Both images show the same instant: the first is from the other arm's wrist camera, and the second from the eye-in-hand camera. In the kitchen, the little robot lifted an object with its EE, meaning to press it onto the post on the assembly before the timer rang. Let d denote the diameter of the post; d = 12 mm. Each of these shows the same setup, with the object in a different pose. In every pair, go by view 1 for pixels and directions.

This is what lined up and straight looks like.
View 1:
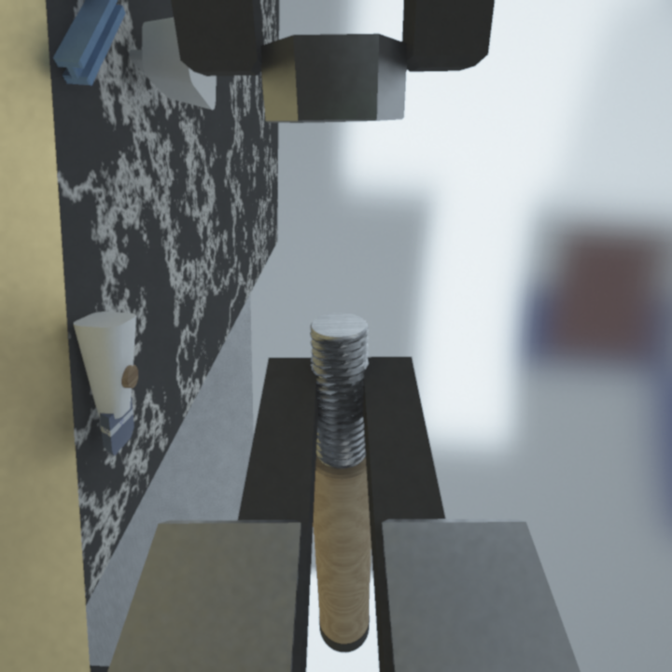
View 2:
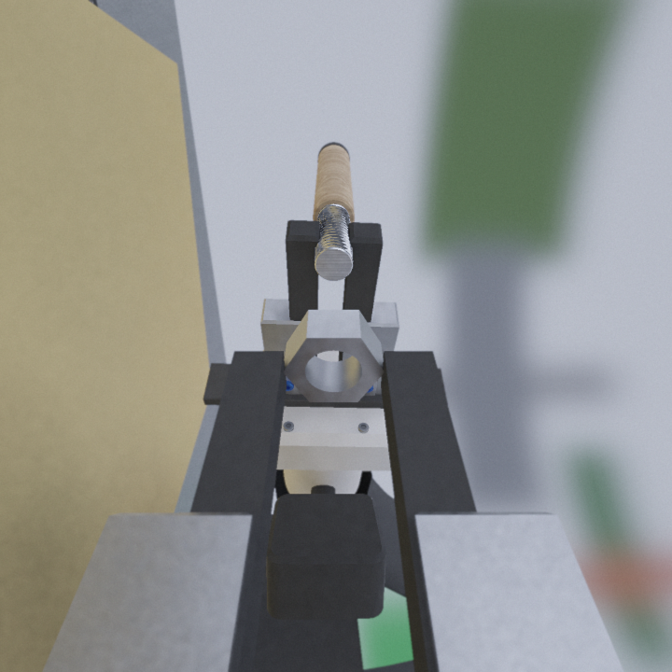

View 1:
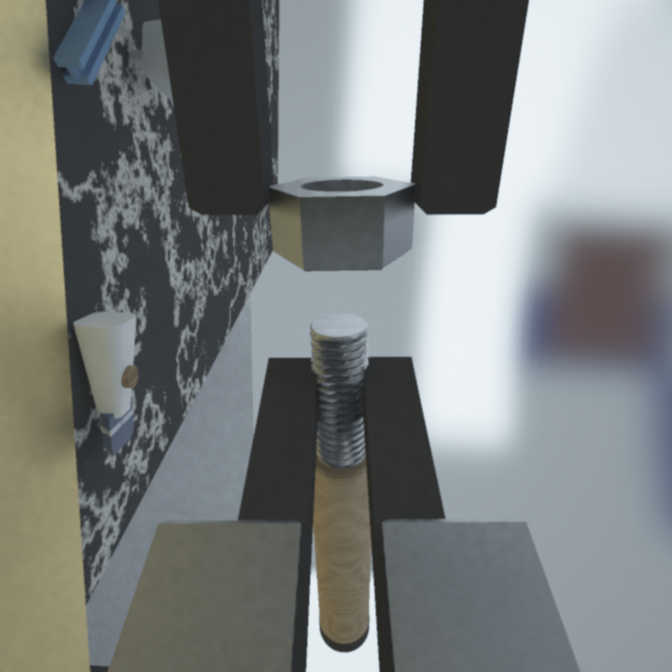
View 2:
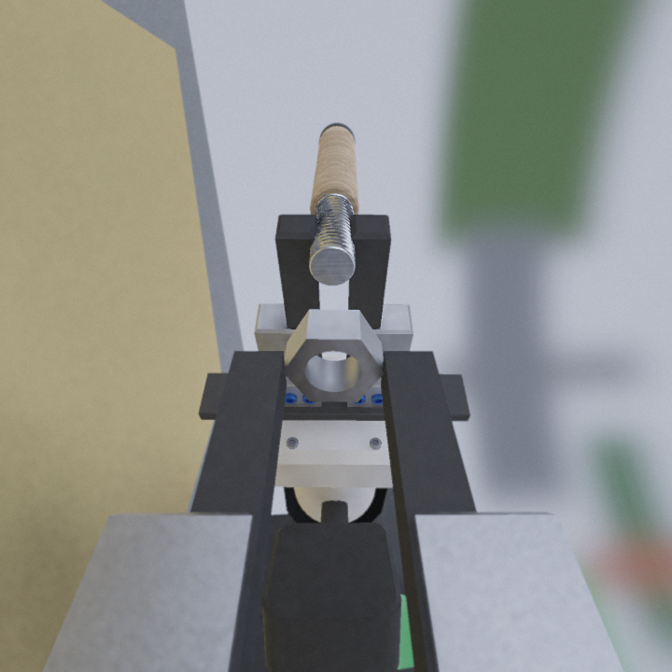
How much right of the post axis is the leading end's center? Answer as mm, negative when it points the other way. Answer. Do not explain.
1
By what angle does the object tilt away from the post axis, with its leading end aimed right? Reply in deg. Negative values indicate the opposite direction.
0
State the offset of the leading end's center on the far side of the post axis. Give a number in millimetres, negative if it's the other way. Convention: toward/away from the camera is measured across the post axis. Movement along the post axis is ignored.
-10

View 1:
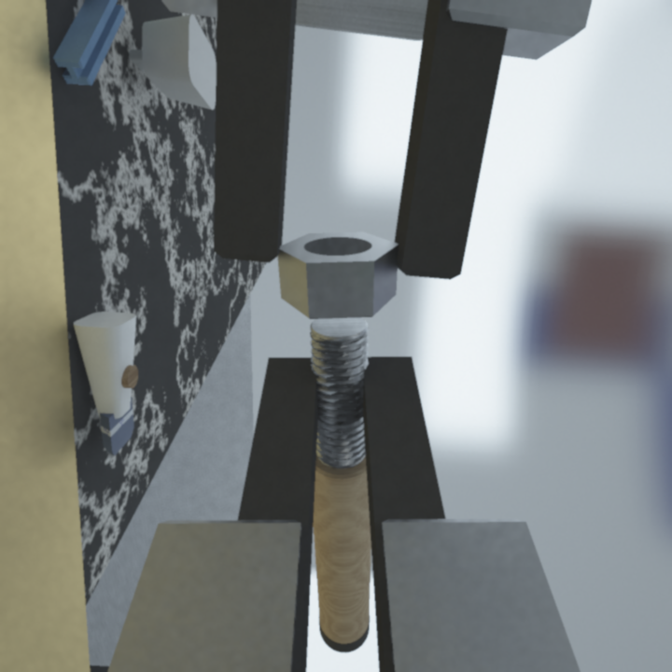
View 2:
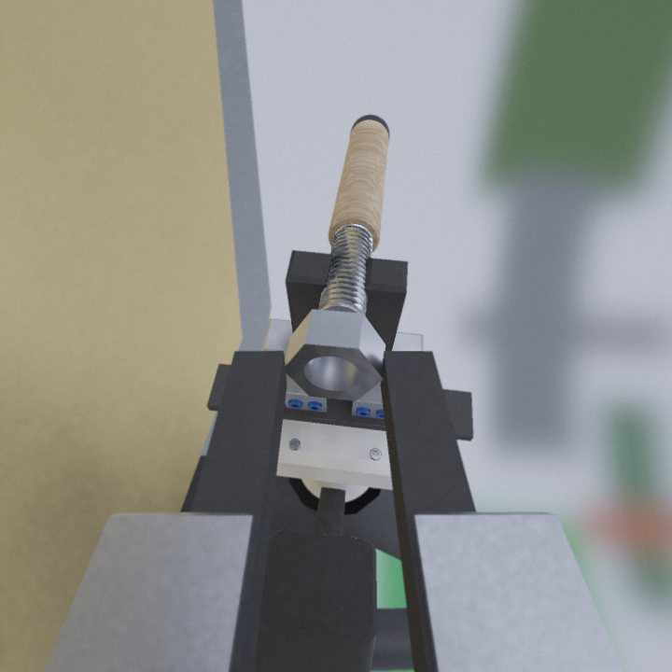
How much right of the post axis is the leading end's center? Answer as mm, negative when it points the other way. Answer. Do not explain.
0
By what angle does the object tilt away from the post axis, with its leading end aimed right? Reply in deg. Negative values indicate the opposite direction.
0
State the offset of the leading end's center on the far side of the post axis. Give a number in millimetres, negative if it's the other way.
0

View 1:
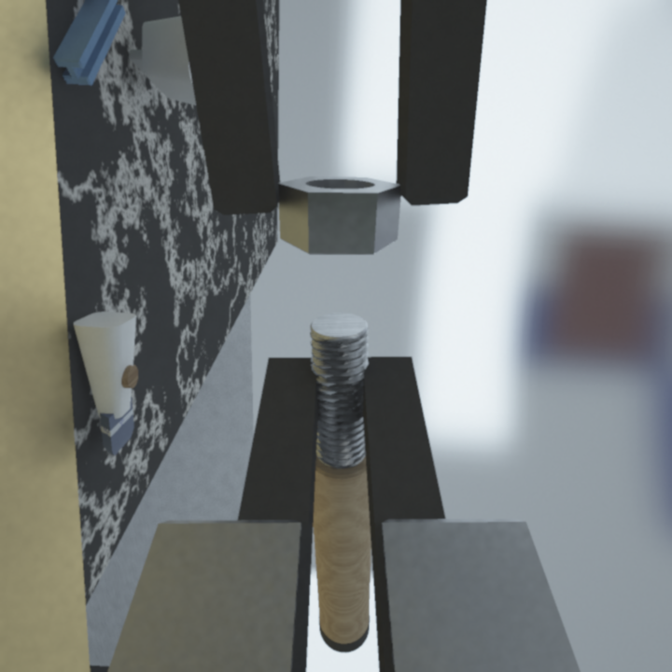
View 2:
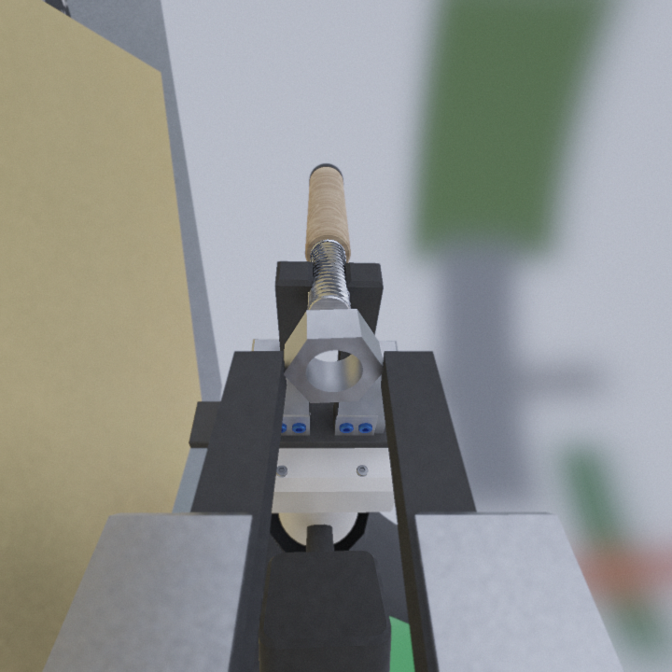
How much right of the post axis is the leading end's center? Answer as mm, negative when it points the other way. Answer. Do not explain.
0
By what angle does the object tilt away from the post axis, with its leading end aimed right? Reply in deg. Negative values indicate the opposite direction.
-2
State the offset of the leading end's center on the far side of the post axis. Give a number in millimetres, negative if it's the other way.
4
